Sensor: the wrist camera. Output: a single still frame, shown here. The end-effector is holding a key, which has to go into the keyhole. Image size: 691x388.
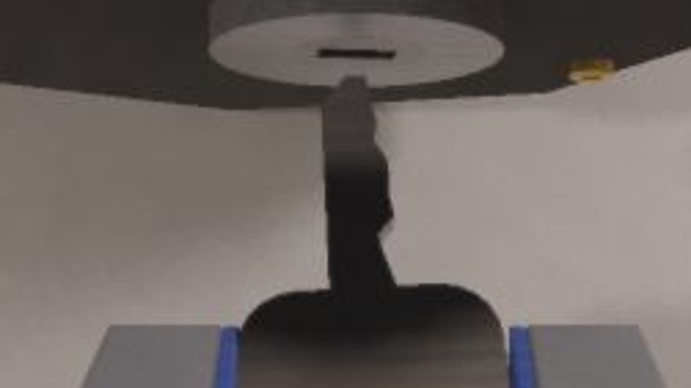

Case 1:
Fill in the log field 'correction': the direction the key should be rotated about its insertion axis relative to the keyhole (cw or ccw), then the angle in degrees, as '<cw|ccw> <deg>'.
cw 8.5

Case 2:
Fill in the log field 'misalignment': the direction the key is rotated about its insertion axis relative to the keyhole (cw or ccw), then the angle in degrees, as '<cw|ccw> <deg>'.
ccw 8.5

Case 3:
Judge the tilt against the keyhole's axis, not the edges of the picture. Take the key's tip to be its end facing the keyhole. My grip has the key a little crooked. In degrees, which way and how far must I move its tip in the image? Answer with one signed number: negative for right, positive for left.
-2.8°

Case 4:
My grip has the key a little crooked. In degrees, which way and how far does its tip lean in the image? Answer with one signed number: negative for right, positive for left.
2.8°

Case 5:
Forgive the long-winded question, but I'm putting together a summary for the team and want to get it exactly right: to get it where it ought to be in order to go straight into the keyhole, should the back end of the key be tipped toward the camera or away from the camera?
Away

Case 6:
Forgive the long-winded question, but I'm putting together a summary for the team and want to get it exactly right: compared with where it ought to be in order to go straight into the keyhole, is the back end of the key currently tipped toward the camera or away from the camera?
Toward
